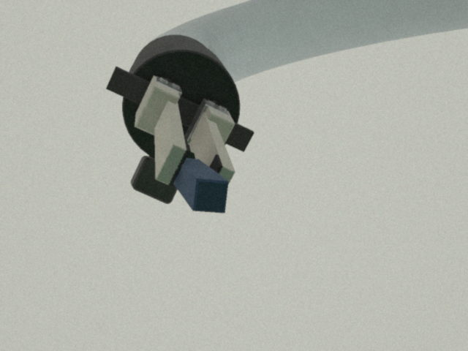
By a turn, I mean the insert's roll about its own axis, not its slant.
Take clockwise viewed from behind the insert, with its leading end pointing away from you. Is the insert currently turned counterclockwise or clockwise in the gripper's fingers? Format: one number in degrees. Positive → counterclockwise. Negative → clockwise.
-18
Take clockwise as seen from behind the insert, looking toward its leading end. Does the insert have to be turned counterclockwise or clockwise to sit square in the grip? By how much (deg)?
18° counterclockwise
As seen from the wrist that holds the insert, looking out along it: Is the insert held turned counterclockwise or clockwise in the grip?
clockwise
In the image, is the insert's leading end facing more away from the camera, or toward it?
toward
